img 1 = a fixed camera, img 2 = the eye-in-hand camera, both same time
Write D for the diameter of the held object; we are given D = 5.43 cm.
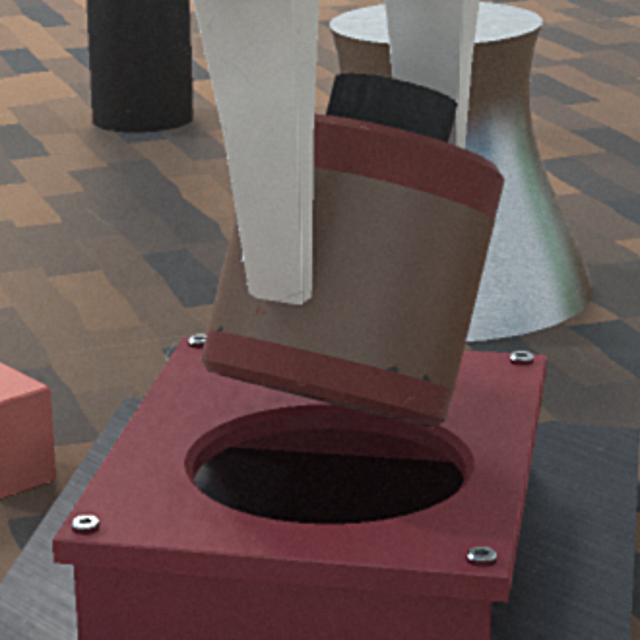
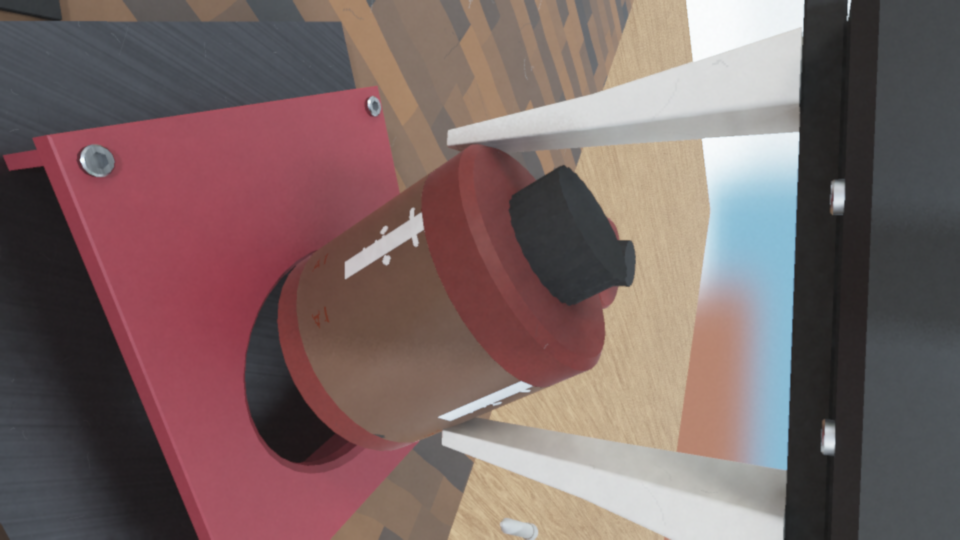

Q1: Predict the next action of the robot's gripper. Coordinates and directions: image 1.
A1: Tilt the held object's rear end 14.3° left and 23.9° to the near side, pivoting on its leading end. Shift the held object 2 mm right and 6 mm to the near side. Then push it straight in.
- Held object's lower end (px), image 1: (320, 399)
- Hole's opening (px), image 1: (328, 460)
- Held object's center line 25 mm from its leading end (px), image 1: (347, 286)
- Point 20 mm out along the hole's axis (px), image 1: (327, 373)
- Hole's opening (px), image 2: (339, 357)
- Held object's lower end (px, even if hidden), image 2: (362, 348)
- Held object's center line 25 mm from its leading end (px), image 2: (434, 308)
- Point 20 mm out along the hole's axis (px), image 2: (397, 365)
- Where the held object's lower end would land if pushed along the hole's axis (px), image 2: (328, 344)
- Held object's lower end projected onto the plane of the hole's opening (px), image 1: (320, 449)
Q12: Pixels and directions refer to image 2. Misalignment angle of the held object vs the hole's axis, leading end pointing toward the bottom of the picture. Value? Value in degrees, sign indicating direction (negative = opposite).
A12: +27.0
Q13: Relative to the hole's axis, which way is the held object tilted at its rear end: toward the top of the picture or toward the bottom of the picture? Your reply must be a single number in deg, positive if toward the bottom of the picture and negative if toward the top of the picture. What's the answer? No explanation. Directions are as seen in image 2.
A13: -27.0
